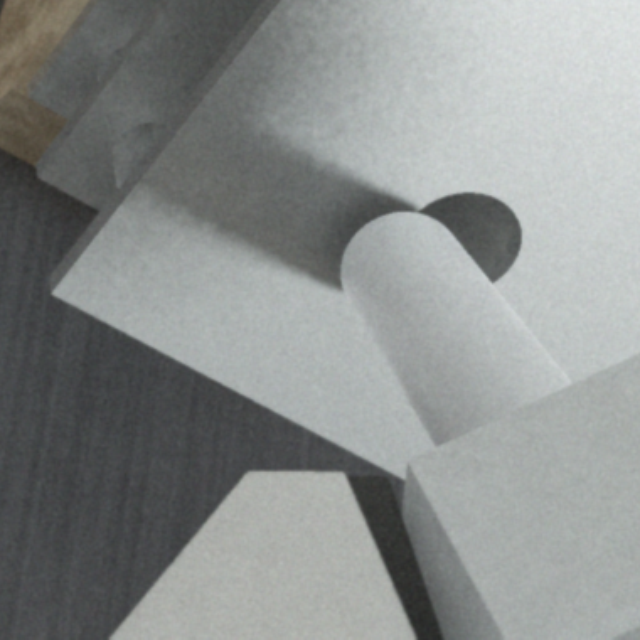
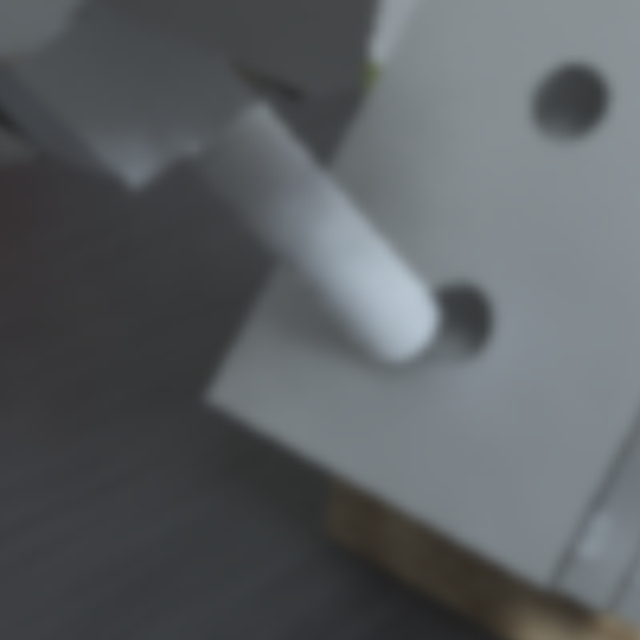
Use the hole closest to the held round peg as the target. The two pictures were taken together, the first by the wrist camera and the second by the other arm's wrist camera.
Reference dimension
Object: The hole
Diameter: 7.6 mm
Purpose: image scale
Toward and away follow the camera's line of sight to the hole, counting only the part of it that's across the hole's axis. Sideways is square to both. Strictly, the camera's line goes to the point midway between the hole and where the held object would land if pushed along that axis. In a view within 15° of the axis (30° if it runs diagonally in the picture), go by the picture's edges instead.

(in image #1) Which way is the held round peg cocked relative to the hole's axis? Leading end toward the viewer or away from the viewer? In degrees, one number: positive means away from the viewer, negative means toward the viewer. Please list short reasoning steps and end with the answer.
Leading end at (399, 266)
30 mm back along its center line: (552, 487)
If it were straight, that would be at (541, 612)
The difference has a component of 101.7 px toward the viewer
At about 16.2 px/mm, that's 101.7 / 16.2 = 6.3 mm
Its rear end leans asin(6.3 / 30) = 12° that way, so its leading end points away from the viewer
So: 12
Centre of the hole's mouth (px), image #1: (460, 244)
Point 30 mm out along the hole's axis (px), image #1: (617, 578)
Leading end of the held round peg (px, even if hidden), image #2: (401, 327)
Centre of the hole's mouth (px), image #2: (454, 323)
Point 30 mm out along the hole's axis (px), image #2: (286, 211)
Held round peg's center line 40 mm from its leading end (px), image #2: (156, 60)
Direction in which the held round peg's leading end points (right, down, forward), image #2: [0.55, 0.48, 0.69]
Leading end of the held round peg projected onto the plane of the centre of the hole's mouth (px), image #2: (411, 333)
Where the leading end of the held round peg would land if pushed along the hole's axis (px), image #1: (392, 249)

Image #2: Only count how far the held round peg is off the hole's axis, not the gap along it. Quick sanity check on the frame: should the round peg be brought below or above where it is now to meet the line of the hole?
Above

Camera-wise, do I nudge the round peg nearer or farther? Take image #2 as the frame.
nearer

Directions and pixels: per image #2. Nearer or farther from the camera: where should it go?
nearer
